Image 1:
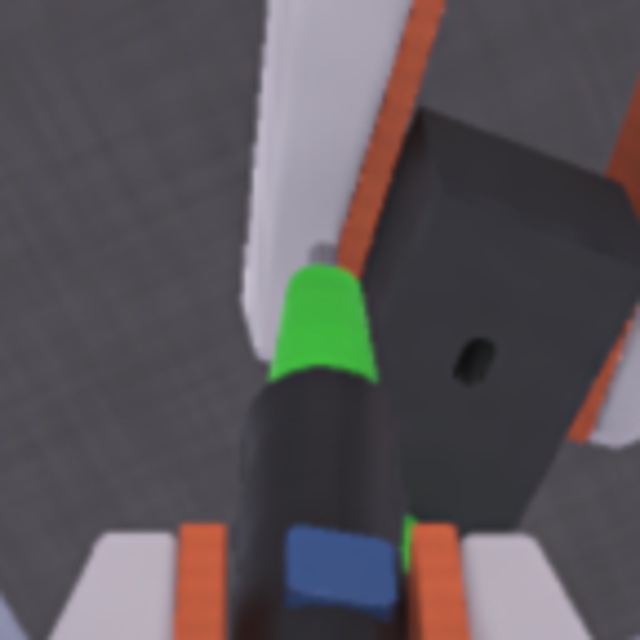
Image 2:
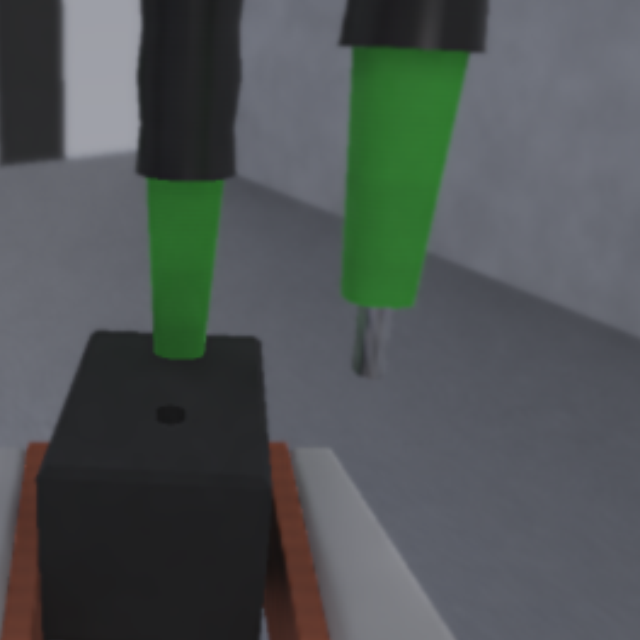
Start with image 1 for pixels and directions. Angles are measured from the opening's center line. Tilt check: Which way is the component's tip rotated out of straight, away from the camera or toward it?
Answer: The tip is rotated 3° toward the camera.
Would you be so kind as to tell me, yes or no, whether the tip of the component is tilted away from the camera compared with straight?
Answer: No
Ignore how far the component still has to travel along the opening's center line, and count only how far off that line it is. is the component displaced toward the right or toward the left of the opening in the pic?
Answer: toward the left
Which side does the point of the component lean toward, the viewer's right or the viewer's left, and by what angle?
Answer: The viewer's right, 4°
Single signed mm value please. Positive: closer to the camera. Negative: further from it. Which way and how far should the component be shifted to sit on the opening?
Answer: -13.5
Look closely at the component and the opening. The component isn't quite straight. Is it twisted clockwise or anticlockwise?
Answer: anticlockwise
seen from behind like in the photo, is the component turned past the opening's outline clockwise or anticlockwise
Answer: anticlockwise
